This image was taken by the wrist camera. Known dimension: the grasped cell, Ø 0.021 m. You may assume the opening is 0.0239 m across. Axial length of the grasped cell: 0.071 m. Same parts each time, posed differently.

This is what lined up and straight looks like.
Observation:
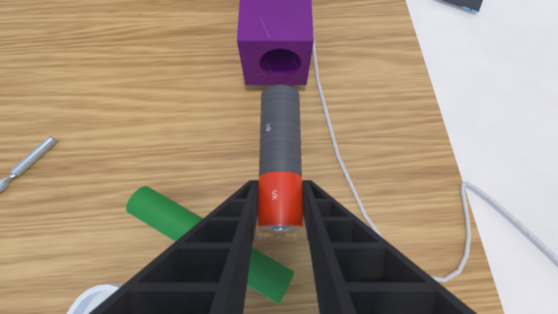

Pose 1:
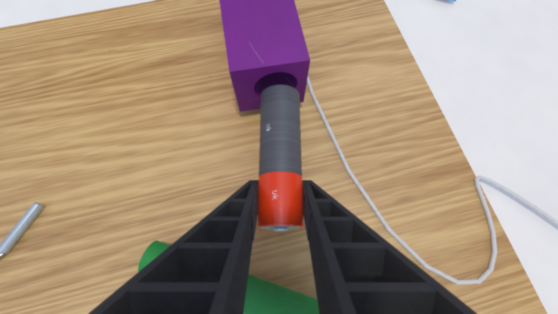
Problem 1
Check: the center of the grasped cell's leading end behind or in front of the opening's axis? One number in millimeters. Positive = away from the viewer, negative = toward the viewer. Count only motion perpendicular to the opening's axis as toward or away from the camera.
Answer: 2.6

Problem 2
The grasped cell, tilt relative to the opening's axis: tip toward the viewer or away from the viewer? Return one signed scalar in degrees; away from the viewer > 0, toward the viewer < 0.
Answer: 1

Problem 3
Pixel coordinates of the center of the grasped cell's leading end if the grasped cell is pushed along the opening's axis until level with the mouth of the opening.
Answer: (278, 88)

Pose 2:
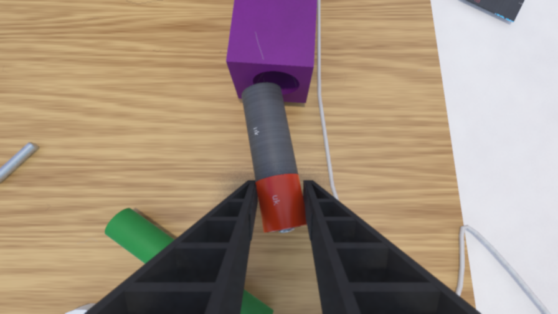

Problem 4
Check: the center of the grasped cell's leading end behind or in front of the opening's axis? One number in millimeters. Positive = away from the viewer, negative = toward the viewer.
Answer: 5.0

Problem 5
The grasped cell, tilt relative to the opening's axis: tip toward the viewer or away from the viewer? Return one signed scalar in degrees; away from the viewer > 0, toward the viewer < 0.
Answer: 2

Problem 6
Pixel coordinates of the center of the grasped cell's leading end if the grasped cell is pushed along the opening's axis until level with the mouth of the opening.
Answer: (261, 87)

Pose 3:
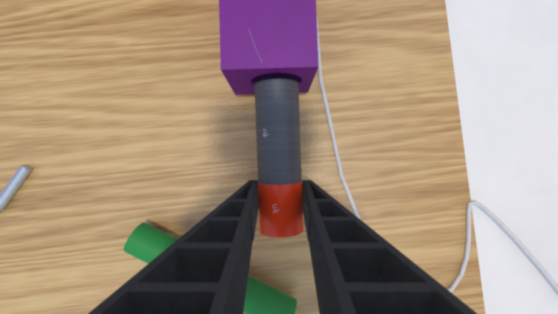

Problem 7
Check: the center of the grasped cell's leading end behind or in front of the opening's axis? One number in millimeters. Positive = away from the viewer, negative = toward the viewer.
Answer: 2.1

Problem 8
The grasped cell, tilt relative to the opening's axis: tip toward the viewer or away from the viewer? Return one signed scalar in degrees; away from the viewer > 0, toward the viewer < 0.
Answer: -3

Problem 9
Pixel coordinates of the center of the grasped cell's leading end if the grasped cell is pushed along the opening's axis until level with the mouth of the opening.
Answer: (276, 83)

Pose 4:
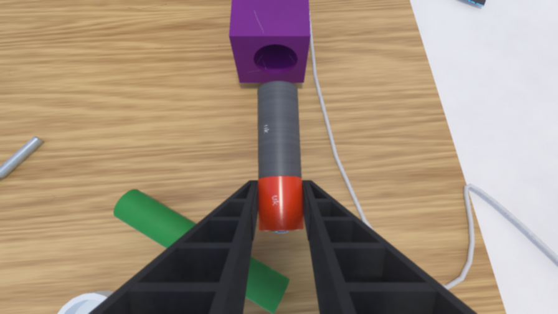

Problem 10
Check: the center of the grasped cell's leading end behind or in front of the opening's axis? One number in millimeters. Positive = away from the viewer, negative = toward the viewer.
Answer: -0.2

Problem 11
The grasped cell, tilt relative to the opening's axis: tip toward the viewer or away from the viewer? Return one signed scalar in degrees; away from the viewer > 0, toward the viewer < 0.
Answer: -7

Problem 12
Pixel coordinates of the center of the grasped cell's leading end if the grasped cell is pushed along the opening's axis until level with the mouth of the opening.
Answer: (277, 60)

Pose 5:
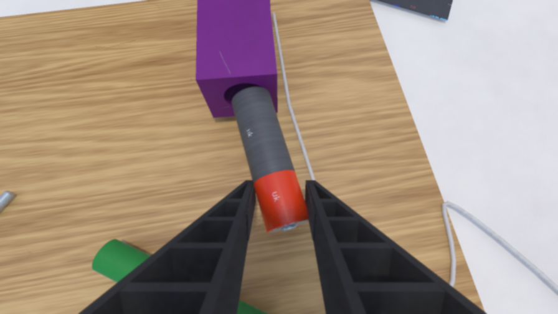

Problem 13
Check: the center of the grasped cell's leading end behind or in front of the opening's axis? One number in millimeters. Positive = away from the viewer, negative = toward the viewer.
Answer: -1.0

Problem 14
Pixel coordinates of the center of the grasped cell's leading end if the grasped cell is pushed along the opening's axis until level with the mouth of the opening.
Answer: (250, 95)

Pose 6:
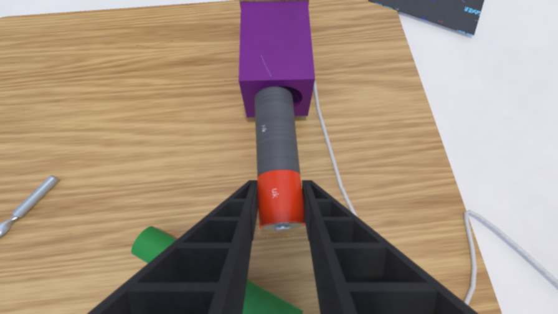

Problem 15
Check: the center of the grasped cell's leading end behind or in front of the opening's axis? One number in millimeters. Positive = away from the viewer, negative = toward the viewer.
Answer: -5.0

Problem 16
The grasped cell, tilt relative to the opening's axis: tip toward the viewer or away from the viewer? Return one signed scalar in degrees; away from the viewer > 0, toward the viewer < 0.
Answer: 2

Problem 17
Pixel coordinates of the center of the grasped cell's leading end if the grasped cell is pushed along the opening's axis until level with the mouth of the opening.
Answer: (273, 94)

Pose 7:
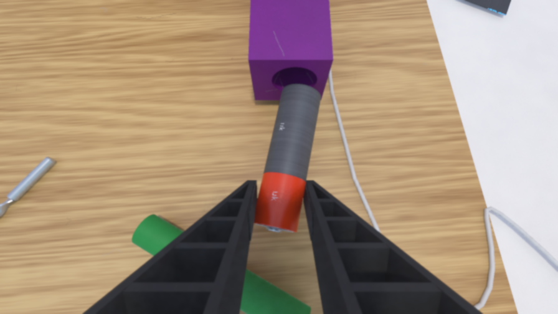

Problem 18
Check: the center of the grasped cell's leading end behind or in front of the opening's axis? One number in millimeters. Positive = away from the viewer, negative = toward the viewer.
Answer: 3.9

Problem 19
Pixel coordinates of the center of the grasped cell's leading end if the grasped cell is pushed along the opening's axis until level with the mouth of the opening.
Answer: (301, 84)
